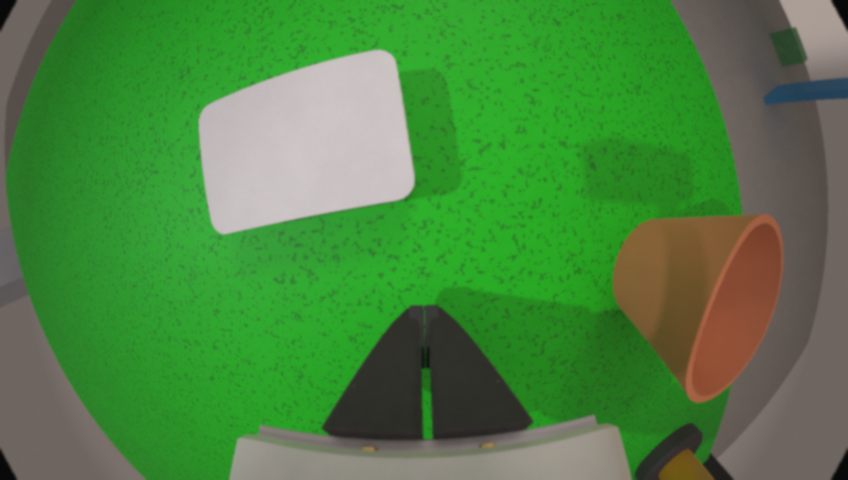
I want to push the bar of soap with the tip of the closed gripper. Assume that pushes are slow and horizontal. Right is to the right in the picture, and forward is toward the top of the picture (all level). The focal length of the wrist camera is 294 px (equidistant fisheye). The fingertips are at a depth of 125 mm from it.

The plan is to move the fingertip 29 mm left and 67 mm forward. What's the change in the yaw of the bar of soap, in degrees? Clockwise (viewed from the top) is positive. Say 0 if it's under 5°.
-17

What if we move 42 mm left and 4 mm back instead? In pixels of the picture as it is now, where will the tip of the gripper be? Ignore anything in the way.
(333, 323)

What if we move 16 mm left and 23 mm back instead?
(389, 361)

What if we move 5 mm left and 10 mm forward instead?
(412, 296)

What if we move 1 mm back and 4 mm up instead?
(424, 324)

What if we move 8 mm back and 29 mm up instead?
(425, 372)
